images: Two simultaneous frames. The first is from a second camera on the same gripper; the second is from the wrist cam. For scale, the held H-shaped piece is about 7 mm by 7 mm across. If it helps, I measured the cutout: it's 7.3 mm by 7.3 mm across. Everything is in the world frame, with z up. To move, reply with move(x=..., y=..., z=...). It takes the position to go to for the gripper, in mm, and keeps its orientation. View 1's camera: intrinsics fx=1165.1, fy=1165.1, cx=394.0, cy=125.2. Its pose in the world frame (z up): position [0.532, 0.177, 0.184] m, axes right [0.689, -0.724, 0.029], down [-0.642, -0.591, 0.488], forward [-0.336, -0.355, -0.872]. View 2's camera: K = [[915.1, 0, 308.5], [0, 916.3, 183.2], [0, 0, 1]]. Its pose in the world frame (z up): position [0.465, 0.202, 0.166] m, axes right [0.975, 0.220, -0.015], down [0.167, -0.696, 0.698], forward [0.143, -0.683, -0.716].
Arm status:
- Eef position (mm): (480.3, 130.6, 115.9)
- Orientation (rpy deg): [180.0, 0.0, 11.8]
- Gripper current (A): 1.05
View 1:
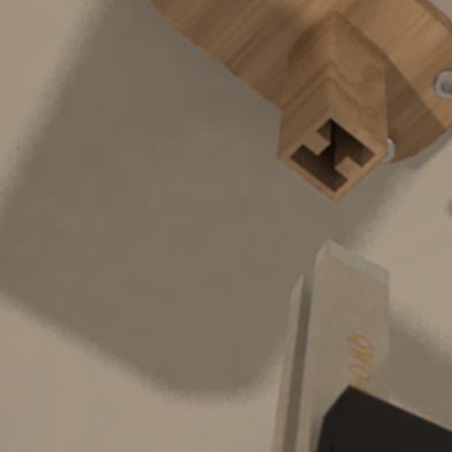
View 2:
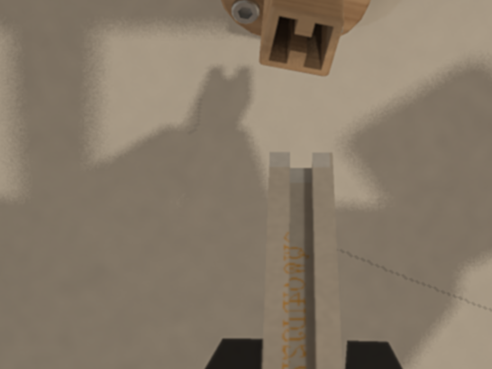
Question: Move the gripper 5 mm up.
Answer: move(x=480.3, y=130.6, z=120.9)
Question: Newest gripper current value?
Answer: 1.05 A
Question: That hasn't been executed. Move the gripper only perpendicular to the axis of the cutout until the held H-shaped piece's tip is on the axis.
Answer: move(x=479.6, y=131.6, z=115.9)
